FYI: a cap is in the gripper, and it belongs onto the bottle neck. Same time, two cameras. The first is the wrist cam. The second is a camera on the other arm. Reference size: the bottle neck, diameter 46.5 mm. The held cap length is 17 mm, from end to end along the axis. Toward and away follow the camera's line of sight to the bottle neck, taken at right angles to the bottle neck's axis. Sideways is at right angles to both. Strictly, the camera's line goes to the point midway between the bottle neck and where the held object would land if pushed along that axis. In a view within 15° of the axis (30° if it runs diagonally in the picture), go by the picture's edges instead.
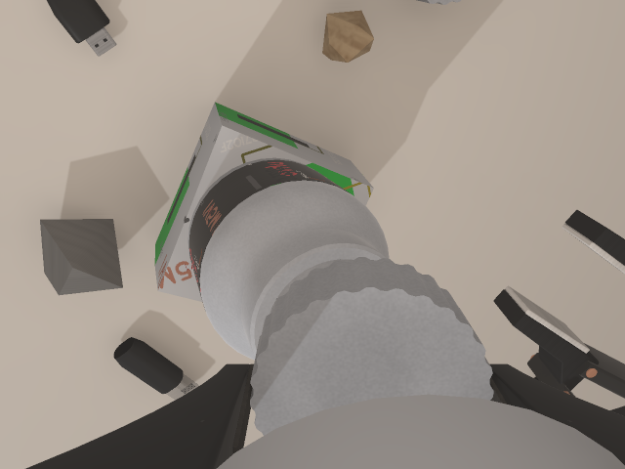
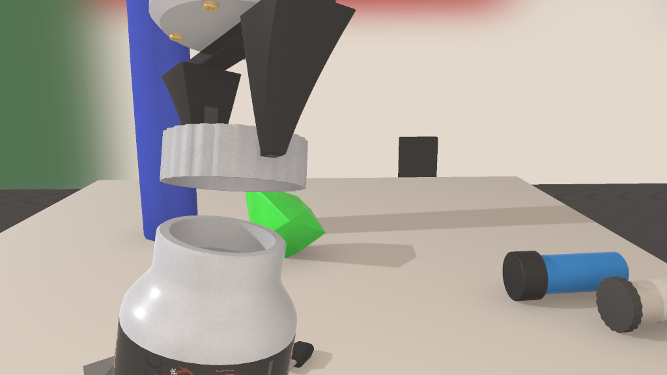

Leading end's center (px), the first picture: [363, 355]
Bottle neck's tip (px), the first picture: [333, 322]
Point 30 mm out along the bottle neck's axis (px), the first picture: [382, 389]
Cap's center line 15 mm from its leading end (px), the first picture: [370, 393]
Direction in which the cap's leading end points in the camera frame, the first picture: [0.00, -0.31, 0.95]
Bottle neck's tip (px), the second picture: [223, 233]
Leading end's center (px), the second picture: [234, 185]
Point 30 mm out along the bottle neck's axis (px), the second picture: [235, 153]
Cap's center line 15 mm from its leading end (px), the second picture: [236, 143]
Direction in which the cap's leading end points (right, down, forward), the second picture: [-0.03, 0.99, -0.10]
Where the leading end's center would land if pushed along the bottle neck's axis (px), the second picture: [227, 234]
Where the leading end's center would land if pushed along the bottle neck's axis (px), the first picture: [335, 318]
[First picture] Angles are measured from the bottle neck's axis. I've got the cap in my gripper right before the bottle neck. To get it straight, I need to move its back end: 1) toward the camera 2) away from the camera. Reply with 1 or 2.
2
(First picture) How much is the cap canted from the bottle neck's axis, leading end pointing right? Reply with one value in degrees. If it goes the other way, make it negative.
14
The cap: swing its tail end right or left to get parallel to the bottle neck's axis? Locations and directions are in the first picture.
Right
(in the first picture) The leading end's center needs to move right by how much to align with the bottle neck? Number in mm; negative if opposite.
-1
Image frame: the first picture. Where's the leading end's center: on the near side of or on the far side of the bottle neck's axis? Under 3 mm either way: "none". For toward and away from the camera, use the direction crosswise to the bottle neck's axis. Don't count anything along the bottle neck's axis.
none
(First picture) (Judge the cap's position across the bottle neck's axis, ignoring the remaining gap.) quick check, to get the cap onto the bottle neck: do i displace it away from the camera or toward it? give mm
away from the camera, 1 mm
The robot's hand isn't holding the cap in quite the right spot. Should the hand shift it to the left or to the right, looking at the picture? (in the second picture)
It should shift it to the left.
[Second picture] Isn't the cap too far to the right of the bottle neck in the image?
Yes
